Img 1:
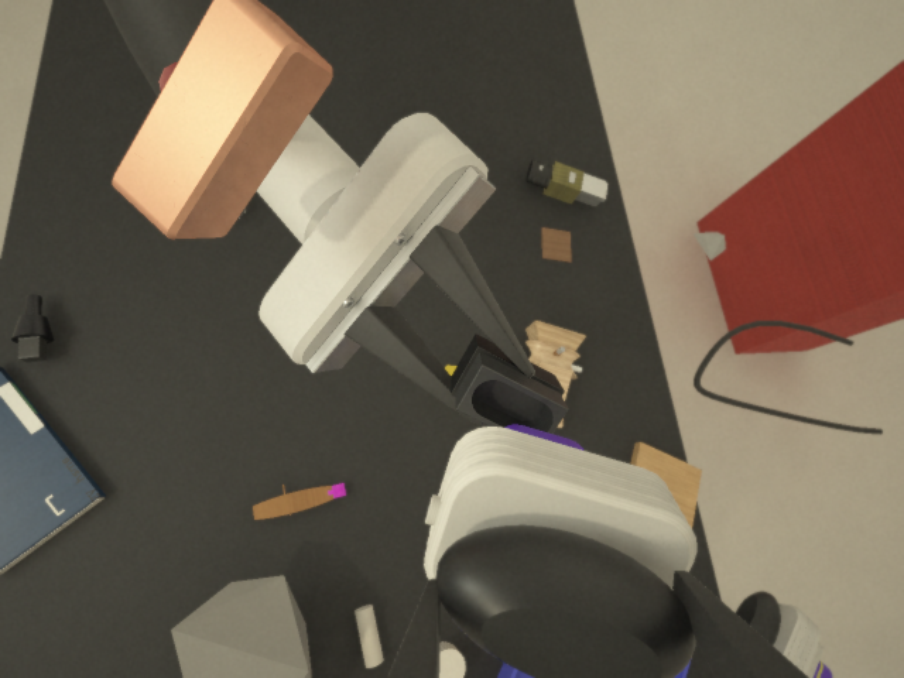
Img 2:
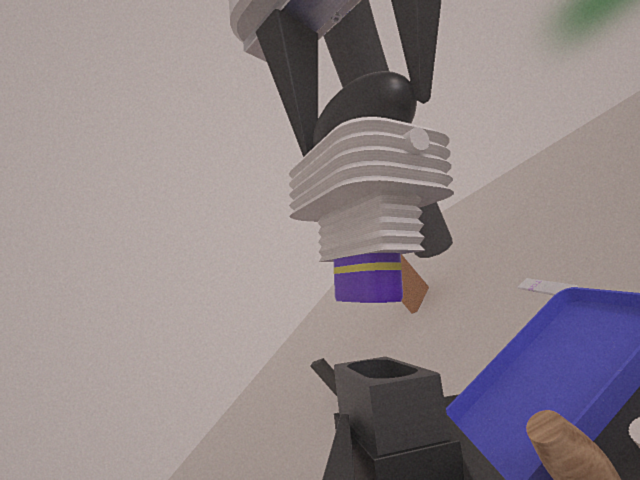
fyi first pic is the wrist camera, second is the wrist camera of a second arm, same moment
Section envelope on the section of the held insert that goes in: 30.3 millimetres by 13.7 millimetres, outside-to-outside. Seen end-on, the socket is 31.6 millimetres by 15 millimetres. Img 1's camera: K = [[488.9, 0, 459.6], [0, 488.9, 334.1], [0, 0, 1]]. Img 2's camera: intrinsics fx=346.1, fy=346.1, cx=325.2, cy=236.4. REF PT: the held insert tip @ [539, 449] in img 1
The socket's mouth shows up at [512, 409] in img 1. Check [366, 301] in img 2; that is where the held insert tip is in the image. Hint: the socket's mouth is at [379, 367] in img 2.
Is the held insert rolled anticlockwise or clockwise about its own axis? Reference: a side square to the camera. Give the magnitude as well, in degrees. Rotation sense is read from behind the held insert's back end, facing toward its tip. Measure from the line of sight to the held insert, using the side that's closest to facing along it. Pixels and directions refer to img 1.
clockwise, 27°

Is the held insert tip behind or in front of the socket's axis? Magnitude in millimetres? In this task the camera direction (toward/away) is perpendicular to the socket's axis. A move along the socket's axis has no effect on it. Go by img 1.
behind, 6.9 mm

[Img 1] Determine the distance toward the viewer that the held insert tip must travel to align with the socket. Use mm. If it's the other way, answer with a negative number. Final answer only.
6.9

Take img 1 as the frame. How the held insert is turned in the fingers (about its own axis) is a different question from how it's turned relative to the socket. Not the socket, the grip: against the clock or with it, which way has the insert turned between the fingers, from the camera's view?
with

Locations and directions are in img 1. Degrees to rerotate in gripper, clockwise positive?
-17°

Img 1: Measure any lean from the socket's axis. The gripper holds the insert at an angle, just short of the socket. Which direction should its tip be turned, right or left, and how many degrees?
Left, 5 degrees

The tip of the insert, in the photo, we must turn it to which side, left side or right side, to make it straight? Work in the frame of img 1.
left

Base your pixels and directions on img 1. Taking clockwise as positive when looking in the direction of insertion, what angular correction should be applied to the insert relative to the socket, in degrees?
13°

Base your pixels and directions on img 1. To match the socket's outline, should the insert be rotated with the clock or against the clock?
with
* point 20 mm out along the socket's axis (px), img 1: [520, 435]
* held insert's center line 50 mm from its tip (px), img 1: [557, 563]
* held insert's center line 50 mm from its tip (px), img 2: [360, 157]
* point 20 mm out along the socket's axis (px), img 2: [370, 300]
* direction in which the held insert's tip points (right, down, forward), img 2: [0.03, 0.99, -0.14]
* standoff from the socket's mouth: 19.7 mm
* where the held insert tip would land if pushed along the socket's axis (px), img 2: [374, 363]
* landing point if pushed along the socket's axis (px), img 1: [529, 422]

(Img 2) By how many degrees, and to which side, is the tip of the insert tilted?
5° to the left

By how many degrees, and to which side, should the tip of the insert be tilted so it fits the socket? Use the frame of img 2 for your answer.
5° to the right
